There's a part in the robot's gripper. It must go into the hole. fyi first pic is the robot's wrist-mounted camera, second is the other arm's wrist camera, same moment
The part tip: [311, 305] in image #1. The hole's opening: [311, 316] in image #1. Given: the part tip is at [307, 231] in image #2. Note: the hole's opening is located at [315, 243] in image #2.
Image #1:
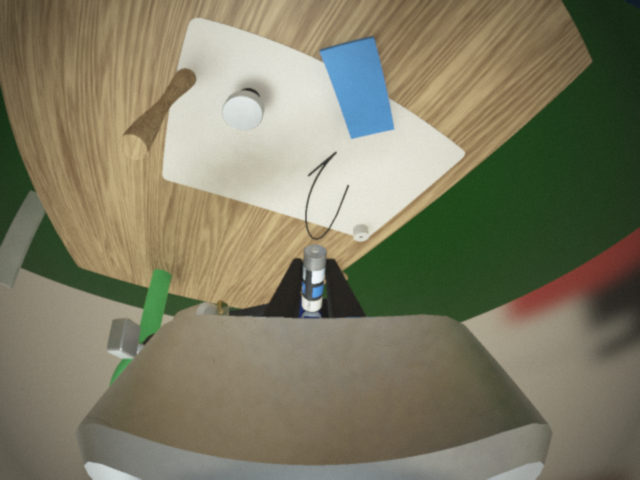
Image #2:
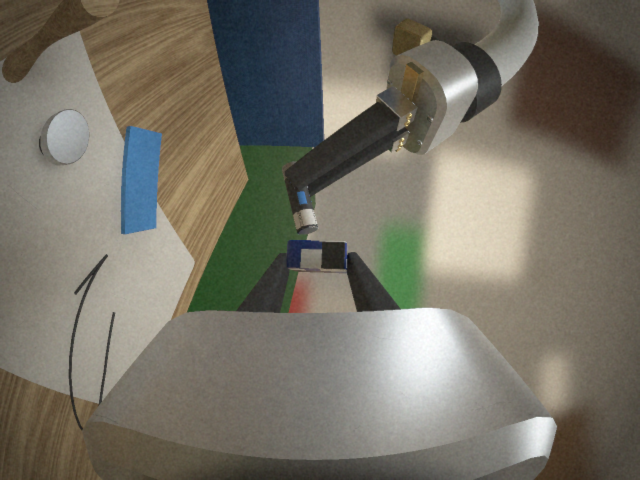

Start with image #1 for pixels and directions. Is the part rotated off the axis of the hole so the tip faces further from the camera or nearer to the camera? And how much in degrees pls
Nearer, 17.2 degrees
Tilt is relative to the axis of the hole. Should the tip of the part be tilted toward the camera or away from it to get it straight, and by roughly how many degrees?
Away from the camera, 17.2°
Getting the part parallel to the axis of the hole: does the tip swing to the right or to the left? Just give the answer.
Right
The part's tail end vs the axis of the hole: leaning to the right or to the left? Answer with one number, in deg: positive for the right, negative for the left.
+2.8
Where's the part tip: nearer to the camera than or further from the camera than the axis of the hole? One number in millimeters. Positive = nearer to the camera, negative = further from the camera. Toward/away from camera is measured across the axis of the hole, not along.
-5.1
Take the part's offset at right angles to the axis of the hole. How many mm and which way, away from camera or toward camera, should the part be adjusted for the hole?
5.1 mm toward the camera.
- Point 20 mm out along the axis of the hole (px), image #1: [311, 305]
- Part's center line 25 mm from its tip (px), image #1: [313, 280]
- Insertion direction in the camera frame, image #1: [-0.01, 0.61, 0.79]
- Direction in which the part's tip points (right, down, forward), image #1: [-0.05, 0.82, 0.58]
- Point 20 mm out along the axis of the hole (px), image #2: [316, 213]
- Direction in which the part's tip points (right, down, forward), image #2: [0.25, 0.94, -0.25]
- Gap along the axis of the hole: 8.4 mm
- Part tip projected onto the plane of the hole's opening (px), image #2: [307, 243]
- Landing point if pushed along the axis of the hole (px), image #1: [311, 310]
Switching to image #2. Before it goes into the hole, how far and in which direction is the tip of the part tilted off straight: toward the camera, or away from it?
5.3° toward the camera
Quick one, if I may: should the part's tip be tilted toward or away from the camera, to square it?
Away
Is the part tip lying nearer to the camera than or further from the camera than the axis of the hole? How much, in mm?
Further, 1.0 mm
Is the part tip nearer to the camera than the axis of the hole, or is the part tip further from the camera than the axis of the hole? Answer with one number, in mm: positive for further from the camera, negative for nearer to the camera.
+1.0
